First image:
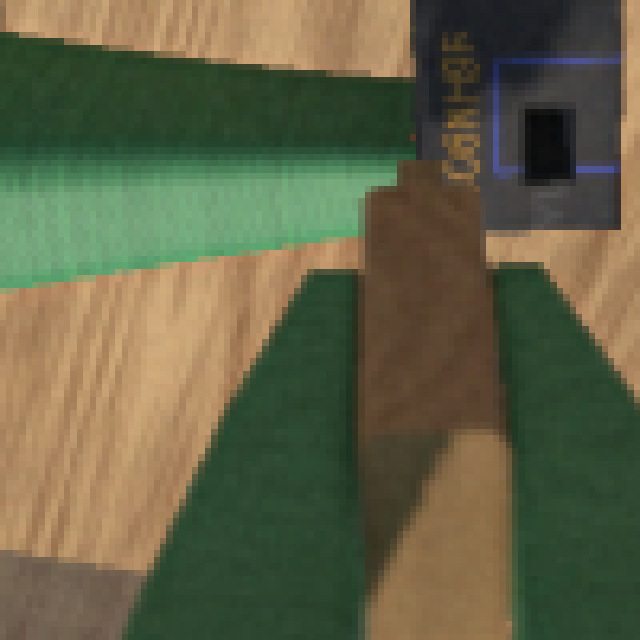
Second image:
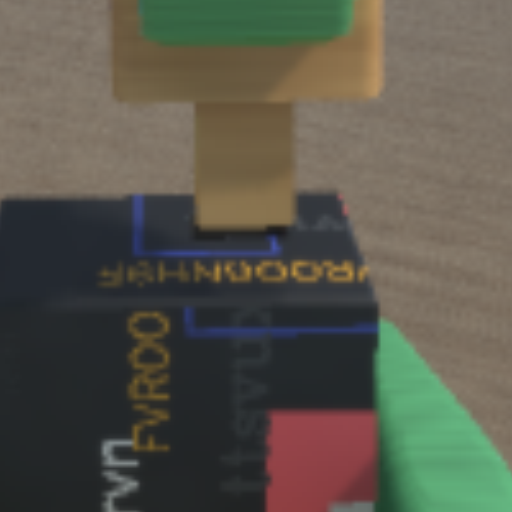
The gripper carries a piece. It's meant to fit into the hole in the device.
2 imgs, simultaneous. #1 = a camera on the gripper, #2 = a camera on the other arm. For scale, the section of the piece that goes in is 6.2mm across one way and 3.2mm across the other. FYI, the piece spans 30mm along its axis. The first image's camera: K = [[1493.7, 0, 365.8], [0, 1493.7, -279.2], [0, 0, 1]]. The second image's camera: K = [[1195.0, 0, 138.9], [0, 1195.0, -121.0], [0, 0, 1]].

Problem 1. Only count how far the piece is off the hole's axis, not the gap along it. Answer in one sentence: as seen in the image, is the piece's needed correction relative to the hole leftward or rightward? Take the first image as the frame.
Its needed correction is rightward.

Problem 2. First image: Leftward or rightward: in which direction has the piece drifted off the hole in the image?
Leftward

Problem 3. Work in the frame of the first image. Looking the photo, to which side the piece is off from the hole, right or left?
Left
